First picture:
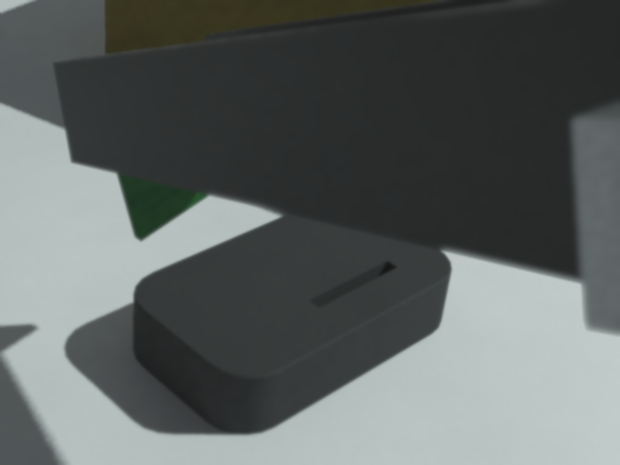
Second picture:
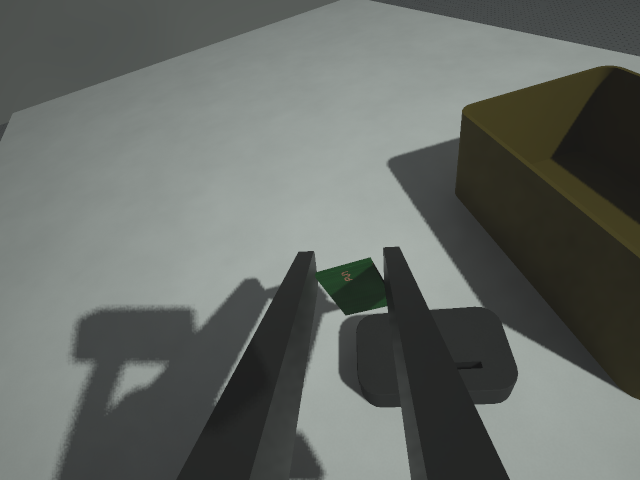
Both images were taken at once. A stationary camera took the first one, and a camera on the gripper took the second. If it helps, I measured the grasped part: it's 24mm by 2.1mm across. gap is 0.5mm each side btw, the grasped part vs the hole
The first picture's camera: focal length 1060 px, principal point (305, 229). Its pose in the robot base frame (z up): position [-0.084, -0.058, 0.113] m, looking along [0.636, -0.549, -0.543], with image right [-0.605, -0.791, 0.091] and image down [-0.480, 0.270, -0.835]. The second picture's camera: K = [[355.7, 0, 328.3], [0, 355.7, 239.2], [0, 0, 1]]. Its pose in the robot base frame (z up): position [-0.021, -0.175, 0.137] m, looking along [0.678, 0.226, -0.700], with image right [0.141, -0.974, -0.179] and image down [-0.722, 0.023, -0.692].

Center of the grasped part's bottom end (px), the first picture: (185, 208)
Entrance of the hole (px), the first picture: (354, 283)
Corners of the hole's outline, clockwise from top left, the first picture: (308, 300), (387, 260), (397, 267), (319, 307)
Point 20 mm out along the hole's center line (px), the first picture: (365, 206)
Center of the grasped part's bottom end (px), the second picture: (370, 308)
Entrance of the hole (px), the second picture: (452, 366)
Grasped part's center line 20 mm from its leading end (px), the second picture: (353, 283)
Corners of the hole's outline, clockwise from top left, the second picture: (423, 364), (481, 361), (482, 368), (424, 370)
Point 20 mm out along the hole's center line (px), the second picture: (455, 344)
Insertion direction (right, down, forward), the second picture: [0.18, 0.69, 0.70]
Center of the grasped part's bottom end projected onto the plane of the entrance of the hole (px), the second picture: (374, 333)
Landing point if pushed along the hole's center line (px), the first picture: (182, 297)

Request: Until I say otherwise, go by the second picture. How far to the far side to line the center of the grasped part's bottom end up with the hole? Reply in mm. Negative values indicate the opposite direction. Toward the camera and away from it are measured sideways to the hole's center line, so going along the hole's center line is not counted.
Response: -15.2

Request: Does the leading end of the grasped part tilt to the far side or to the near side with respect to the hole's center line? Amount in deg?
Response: 2° to the far side

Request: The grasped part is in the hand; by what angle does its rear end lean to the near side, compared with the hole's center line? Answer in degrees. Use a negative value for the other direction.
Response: 2
